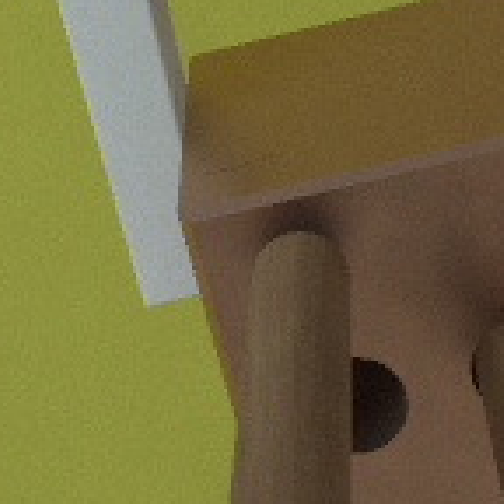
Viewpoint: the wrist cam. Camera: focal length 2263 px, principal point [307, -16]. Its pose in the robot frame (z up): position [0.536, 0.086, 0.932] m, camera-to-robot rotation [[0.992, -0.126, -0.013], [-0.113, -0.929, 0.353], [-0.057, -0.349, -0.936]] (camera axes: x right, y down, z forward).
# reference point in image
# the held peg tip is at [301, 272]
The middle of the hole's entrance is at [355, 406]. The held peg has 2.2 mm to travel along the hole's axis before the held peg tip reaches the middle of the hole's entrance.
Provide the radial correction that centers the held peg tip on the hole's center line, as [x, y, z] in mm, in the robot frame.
[2.6, -10.0, -7.5]
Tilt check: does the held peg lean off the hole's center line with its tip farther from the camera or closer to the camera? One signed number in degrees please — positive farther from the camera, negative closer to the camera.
1
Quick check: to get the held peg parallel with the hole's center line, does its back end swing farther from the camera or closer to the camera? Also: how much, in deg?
Farther, 1°
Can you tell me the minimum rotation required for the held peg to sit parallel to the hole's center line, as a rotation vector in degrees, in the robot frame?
[1, 2, 1]
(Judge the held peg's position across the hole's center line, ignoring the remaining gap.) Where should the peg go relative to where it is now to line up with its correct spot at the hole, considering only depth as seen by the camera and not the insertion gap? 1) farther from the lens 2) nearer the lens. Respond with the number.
1
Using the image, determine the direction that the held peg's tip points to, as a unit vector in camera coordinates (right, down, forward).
[0.02, -0.26, 0.96]
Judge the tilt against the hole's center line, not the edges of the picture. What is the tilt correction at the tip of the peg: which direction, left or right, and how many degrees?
Left, 2°
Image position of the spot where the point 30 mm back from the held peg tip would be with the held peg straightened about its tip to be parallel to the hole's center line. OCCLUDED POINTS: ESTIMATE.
[311, 469]
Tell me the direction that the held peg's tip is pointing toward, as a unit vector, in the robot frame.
[0.04, 0.58, -0.81]
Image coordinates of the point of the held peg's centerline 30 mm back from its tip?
[292, 461]
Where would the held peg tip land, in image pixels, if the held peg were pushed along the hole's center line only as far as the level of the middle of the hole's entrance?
[301, 261]
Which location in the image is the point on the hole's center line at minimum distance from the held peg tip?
[357, 419]
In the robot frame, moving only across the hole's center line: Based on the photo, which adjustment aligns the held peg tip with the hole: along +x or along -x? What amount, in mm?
+x, 2.6 mm
